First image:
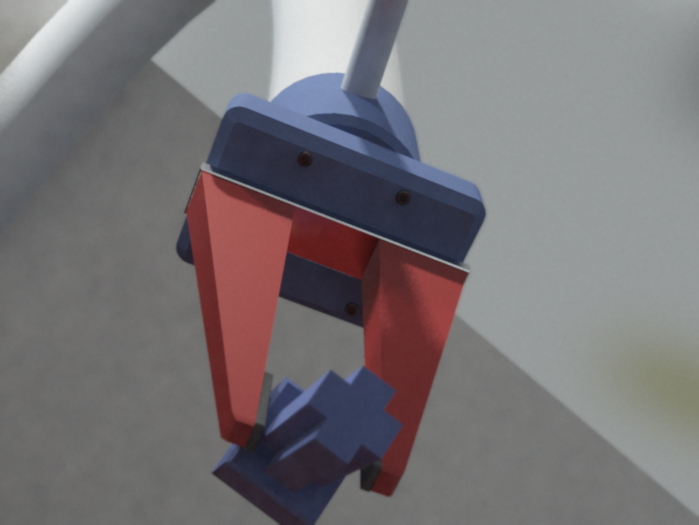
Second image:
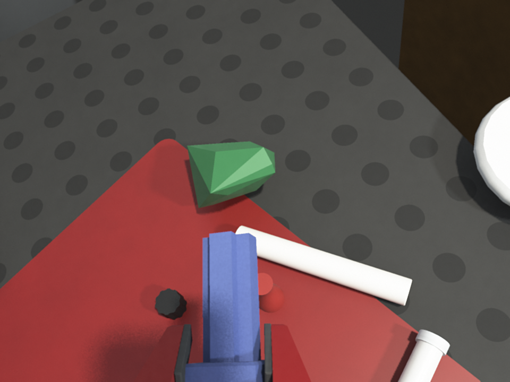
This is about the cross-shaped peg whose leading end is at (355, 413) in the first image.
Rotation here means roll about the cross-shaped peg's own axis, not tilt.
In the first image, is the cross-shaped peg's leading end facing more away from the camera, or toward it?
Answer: toward
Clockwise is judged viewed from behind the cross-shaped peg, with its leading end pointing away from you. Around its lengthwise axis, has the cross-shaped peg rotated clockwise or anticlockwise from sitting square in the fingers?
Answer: anticlockwise
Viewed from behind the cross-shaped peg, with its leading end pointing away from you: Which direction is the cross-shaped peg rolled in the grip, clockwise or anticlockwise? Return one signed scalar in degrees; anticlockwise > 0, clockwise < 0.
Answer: 17.8
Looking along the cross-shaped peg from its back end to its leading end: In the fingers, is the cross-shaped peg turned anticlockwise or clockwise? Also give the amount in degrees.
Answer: 17.8° anticlockwise
